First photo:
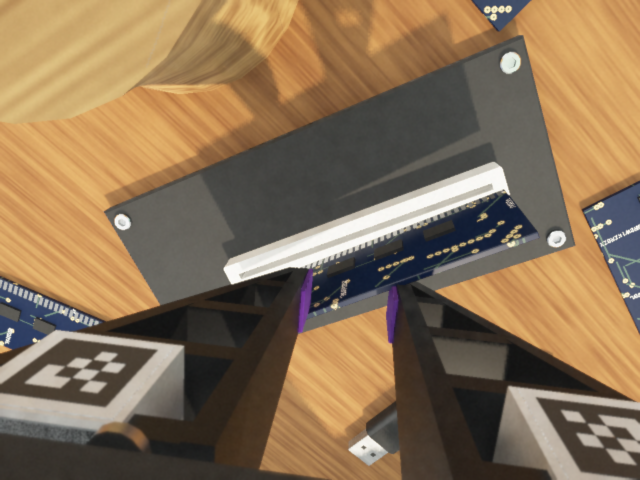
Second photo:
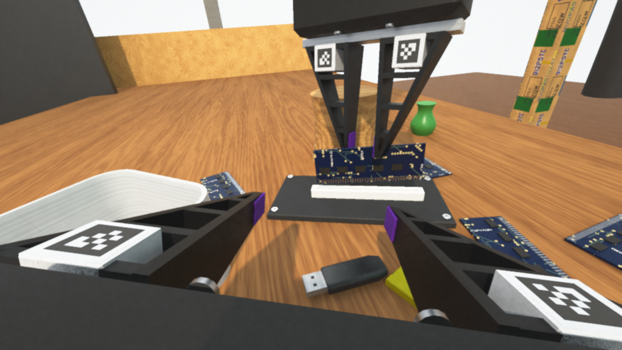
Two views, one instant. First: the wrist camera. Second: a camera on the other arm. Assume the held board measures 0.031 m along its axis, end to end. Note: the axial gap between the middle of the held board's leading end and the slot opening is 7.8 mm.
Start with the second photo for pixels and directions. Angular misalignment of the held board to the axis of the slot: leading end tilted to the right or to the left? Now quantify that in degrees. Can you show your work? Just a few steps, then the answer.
Leading end at x=367, y=181
30 mm back along its center line: x=367, y=147
If it were straight, that would be at x=369, y=147
The difference has a component of 1.8 px to the left
At about 1.34 px/mm, that's 1.8 / 1.34 = 1.3 mm
Its rear end leans asin(1.3 / 30) = 2° that way, so its leading end points to the right
So: right, 2°
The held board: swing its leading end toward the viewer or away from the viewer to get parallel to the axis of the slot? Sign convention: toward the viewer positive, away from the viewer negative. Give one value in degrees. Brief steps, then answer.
Leading end at x=367, y=181
30 mm back along its center line: x=367, y=147
If it were straight, that would be at x=369, y=147
The difference has a component of 0.2 px toward the viewer
At about 0.49 px/mm, that's 0.2 / 0.49 = 0.4 mm
Its rear end leans asin(0.4 / 30) = 1° that way, so its leading end points away from the viewer
So: +1
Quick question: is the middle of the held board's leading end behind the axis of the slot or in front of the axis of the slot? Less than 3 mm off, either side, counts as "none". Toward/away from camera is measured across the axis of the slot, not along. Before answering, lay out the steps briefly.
The second photo: leading end at x=367, y=181, slot at x=365, y=189
The first photo: leading end at x=364, y=244, slot at x=358, y=234
Let g be the gap along the axis, d the offset away from the second photo's camera, and s the offset to the right in the second photo
s ≈ 1.4 mm
In the second photo it looks 6.3 mm out along the axis: 0.86 g + 0.51 d = 6.3
In the first photo it looks 3.2 mm out along the axis: 0.37 g - 0.88 d - 0.29 s = 3.2
Solving: g = 7.8 mm, d = -0.8 mm
So: none
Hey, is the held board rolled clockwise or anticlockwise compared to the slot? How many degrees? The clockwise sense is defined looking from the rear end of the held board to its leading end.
anticlockwise, 3°
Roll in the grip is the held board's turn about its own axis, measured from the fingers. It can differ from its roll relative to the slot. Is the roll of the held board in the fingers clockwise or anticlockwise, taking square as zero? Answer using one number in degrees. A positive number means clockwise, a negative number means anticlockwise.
-30
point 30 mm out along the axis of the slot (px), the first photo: x=358, y=277
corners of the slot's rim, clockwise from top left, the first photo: x=241, y=272, x=487, y=184, x=489, y=191, x=244, y=278
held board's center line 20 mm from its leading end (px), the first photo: x=361, y=276
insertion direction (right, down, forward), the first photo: [0.08, -0.38, 0.92]
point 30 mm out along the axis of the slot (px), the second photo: x=367, y=156
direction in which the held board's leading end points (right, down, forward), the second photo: [0.12, 0.86, 0.49]
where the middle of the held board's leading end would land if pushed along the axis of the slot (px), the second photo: x=367, y=189
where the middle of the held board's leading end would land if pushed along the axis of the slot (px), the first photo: x=363, y=235
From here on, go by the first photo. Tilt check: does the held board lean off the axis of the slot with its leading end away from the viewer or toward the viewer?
toward
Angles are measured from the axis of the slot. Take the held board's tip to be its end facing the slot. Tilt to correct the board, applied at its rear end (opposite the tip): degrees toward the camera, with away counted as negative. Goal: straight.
2°
